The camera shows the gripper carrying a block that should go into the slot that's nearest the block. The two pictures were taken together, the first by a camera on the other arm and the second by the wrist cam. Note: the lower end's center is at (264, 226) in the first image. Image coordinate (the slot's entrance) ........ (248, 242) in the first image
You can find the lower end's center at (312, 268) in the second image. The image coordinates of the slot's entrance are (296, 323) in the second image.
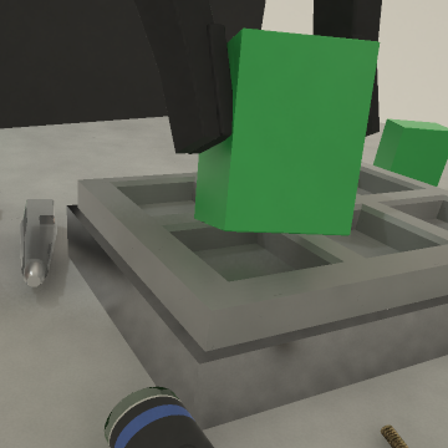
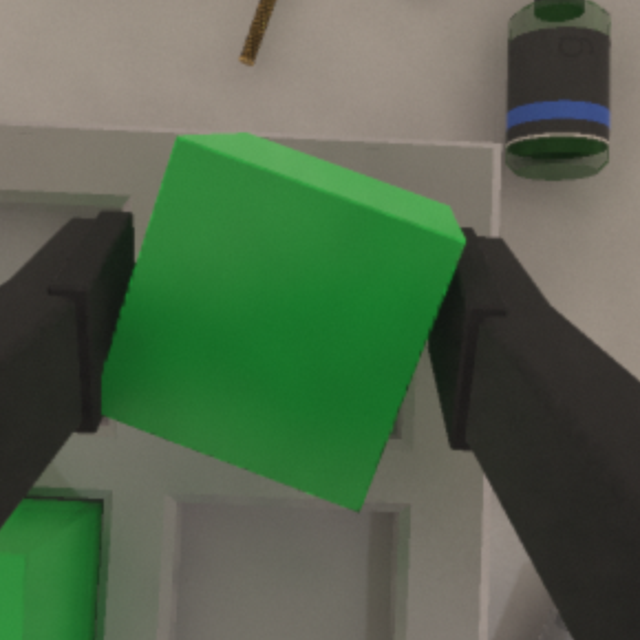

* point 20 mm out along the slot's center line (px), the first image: (258, 187)
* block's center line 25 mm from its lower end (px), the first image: (272, 145)
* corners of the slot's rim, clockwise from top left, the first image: (168, 226), (261, 216), (336, 260), (230, 277)
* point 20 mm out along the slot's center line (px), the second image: (295, 318)
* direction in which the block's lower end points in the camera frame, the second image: [0.11, -0.17, 0.98]
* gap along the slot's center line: 10.0 mm
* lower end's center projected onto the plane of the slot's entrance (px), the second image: (311, 273)
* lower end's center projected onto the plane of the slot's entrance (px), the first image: (258, 254)
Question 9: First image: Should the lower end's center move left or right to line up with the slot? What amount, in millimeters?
4.2 mm left
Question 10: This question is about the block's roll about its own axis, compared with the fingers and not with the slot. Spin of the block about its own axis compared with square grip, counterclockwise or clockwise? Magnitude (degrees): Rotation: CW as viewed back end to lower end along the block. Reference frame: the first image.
16.9° clockwise
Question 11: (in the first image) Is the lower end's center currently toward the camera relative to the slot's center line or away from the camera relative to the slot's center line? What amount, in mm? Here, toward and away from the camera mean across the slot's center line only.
8.9 mm toward
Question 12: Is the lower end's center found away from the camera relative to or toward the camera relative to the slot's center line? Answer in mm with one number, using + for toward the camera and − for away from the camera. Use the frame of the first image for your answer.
8.9
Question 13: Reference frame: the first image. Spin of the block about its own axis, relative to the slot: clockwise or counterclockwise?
clockwise
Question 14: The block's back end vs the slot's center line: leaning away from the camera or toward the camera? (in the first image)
away
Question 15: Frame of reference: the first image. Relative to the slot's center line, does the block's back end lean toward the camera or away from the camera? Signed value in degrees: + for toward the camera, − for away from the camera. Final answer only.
-15.2
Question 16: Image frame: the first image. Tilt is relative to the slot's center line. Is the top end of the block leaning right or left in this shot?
Left.
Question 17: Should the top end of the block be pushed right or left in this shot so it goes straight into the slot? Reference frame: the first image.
Right.
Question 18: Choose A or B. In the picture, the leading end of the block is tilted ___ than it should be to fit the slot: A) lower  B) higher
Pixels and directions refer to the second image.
B
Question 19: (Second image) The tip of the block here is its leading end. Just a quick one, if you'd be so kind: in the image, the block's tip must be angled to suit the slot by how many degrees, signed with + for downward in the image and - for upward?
+14.4°
